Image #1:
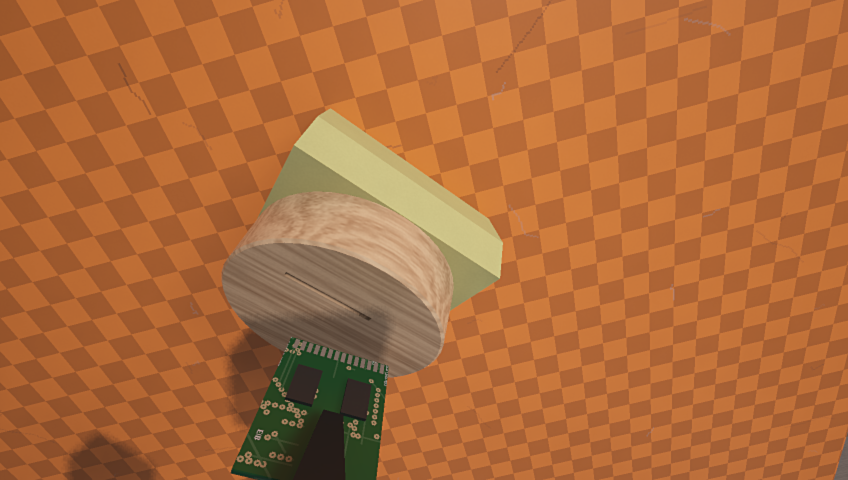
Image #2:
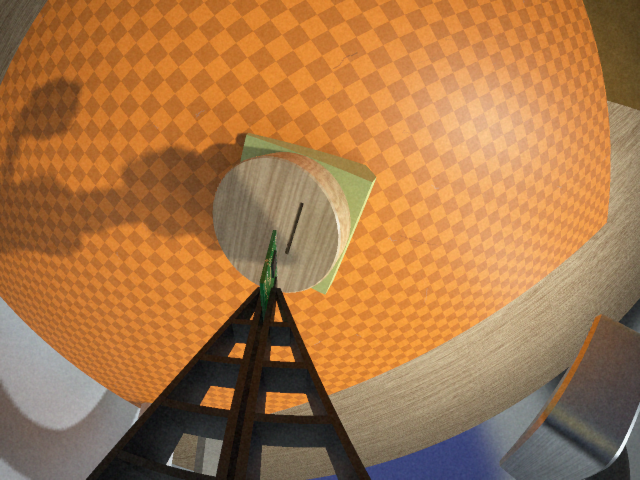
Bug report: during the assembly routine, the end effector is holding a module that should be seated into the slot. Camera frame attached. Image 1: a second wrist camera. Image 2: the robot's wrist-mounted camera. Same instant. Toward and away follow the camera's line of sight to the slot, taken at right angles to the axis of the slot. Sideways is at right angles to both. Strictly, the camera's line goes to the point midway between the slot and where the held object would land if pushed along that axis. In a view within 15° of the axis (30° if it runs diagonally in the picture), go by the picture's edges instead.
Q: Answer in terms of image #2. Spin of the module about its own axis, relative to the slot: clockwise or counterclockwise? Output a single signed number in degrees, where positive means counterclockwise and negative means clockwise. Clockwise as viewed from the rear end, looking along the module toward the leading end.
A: 14
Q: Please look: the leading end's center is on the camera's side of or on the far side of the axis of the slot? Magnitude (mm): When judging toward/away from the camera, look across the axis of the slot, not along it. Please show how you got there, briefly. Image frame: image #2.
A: Image #2: leading end at (275, 257), slot at (293, 229)
Image #1: leading end at (340, 353), slot at (328, 297)
Let g be the gap along the axis, d the offset away from image #2's camera, and s the offset downward in image #2
s ≈ 4.4 mm
In image #2 it looks 15.5 mm out along the axis: 0.53 g + 0.85 d - 0.03 s = 15.5
In image #1 it looks 13.7 mm out along the axis: 0.85 g + 0.32 d - 0.42 s = 13.7
Solving: g = 14.9 mm, d = 9.1 mm
=> far side, 9.1 mm
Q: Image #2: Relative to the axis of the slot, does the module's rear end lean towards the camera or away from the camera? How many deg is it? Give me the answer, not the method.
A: towards, 11°
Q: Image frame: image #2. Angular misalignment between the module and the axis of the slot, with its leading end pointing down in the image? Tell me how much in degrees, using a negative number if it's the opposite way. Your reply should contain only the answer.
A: -18
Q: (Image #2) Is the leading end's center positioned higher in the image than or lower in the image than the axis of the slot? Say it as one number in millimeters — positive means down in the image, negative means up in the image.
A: 4.4
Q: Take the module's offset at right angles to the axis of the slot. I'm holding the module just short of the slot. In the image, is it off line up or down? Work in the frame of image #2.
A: down
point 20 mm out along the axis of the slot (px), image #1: (302, 353)
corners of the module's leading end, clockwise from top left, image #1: (291, 336), (388, 365), (387, 369), (290, 340)
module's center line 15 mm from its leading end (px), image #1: (329, 393)
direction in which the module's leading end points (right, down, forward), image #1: [0.00, -0.45, 0.89]
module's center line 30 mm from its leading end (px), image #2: (267, 298)
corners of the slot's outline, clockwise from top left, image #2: (299, 201), (303, 203), (288, 254), (284, 253)
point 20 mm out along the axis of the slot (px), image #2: (275, 244)
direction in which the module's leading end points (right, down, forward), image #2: [-0.03, -0.48, 0.88]
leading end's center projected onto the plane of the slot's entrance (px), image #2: (288, 245)
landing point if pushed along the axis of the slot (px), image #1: (356, 312)
